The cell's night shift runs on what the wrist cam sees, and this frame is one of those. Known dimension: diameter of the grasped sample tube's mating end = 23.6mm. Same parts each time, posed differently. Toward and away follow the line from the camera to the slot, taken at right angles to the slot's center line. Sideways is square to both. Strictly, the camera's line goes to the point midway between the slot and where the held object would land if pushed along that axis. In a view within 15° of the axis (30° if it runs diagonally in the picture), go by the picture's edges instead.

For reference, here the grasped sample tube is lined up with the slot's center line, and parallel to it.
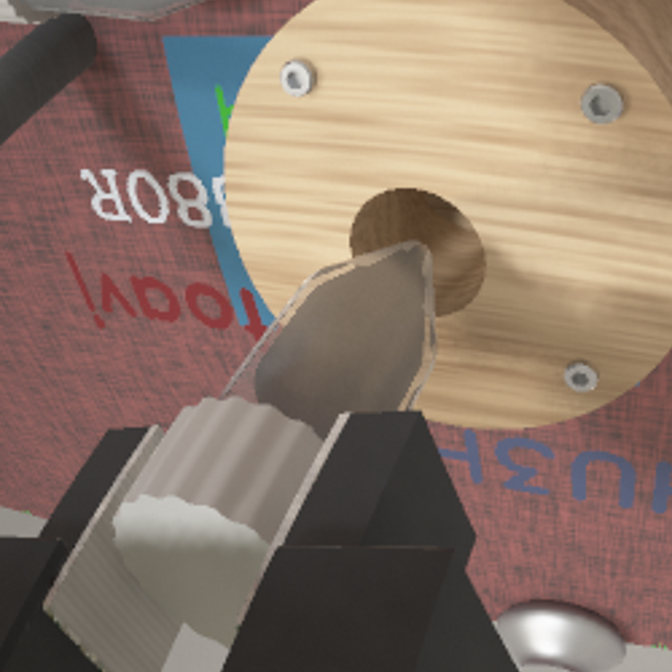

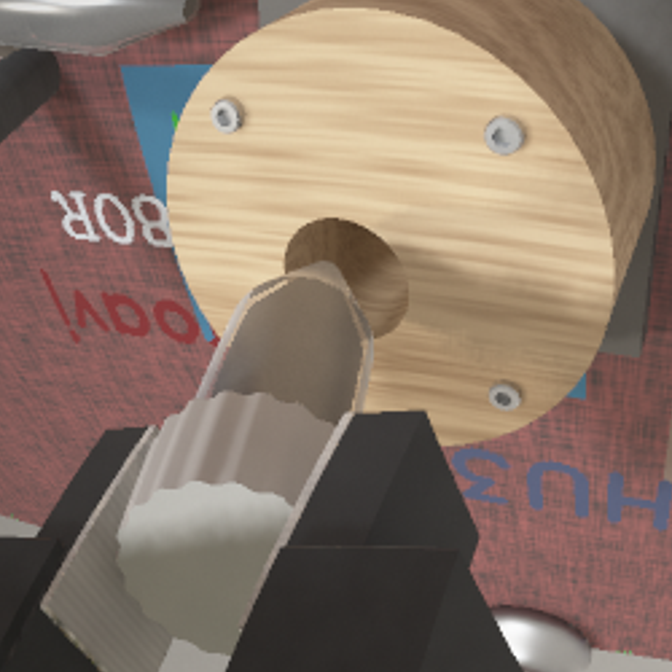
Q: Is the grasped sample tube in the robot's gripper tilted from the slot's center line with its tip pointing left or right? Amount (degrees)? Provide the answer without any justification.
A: left, 10 degrees
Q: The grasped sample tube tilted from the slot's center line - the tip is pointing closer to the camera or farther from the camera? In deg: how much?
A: farther, 14 degrees

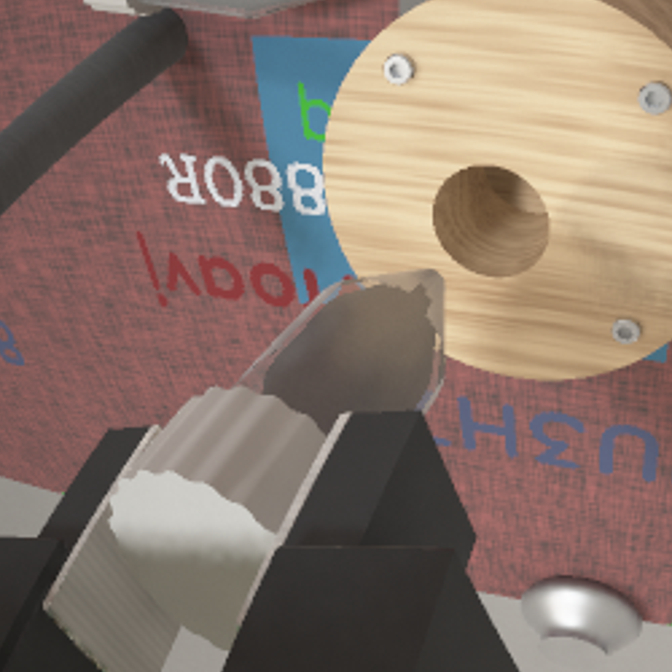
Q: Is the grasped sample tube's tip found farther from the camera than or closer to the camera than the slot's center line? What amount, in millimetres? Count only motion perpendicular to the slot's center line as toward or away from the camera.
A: closer, 2 mm
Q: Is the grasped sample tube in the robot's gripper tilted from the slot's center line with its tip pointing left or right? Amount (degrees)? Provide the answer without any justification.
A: right, 3 degrees
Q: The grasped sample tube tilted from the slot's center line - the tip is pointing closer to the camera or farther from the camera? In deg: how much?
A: farther, 2 degrees

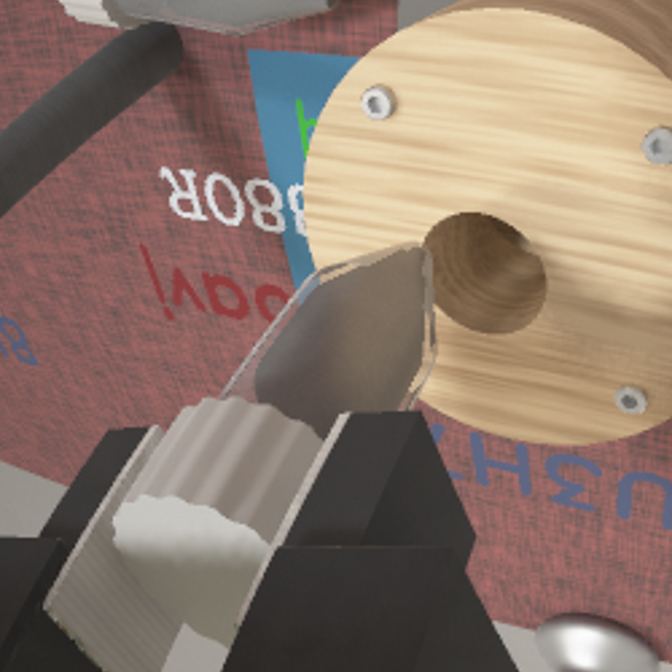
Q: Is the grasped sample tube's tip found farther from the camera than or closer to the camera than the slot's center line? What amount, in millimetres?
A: closer, 2 mm
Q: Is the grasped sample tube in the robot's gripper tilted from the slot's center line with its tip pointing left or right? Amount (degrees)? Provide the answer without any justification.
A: left, 5 degrees

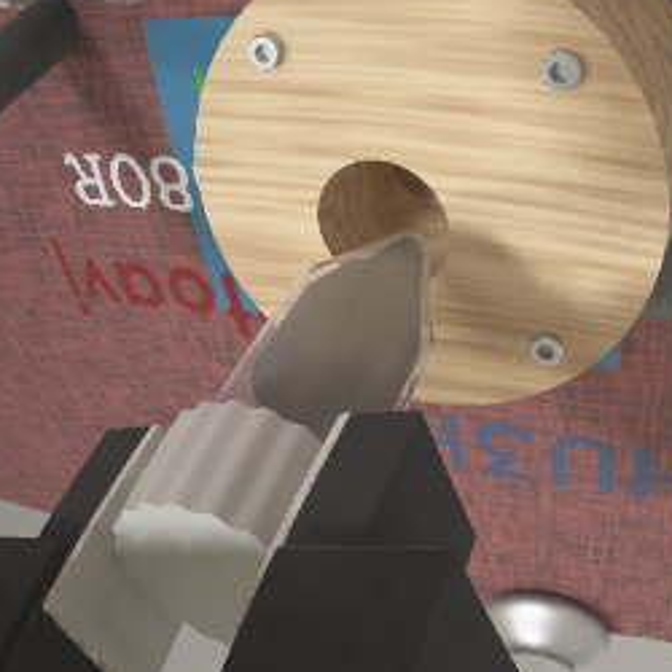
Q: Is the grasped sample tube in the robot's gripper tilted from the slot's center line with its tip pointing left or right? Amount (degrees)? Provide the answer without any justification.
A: left, 2 degrees
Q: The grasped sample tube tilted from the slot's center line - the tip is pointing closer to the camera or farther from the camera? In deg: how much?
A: closer, 1 degree

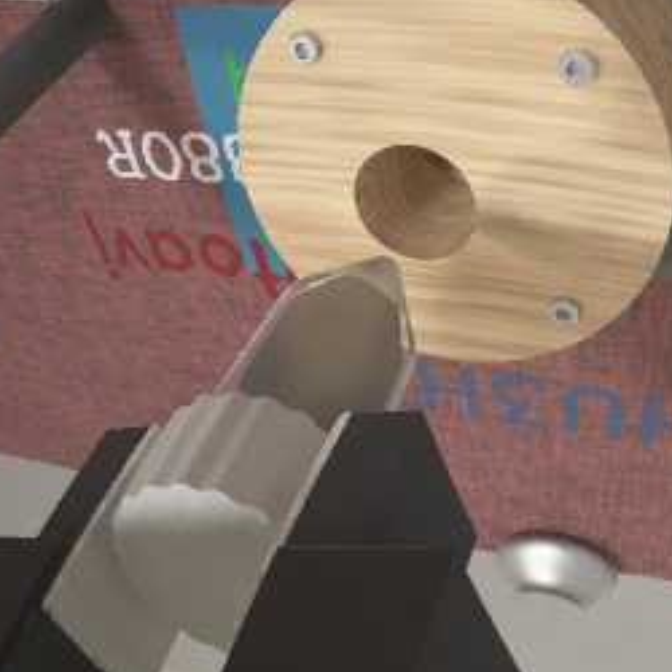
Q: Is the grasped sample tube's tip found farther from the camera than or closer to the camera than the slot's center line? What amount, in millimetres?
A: farther, 1 mm
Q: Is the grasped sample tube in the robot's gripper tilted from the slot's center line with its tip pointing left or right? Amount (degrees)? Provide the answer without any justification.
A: 0 degrees
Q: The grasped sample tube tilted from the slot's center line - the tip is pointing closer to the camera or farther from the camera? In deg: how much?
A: farther, 9 degrees

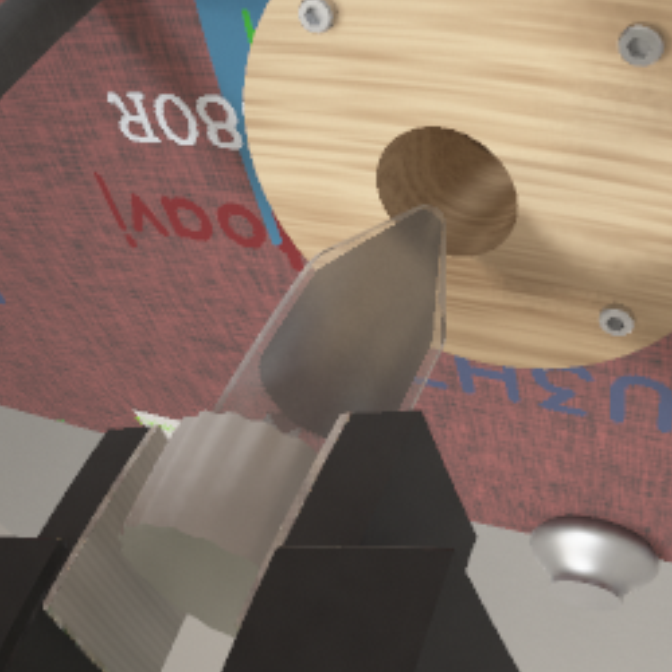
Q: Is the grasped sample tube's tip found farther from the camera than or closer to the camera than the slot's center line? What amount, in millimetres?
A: farther, 4 mm
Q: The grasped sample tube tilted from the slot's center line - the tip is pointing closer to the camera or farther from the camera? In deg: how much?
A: closer, 1 degree

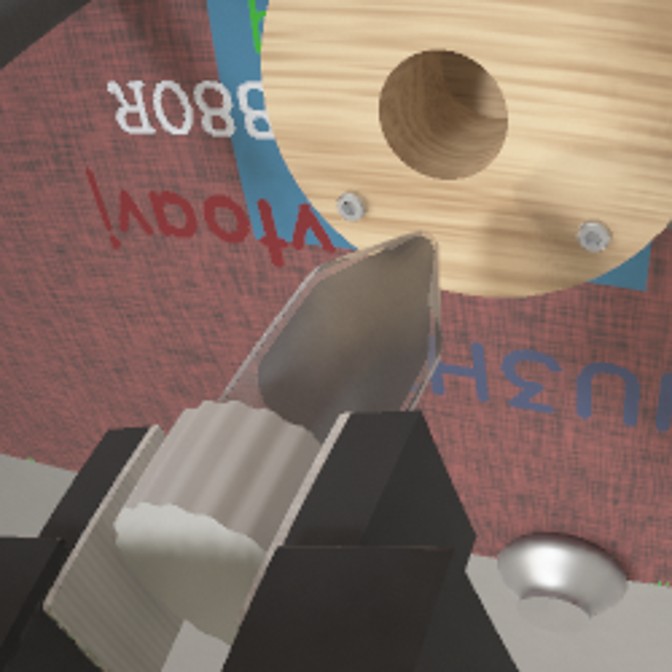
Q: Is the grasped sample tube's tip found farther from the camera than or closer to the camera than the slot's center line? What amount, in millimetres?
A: farther, 8 mm
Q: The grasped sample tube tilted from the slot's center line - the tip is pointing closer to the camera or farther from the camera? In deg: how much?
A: closer, 3 degrees
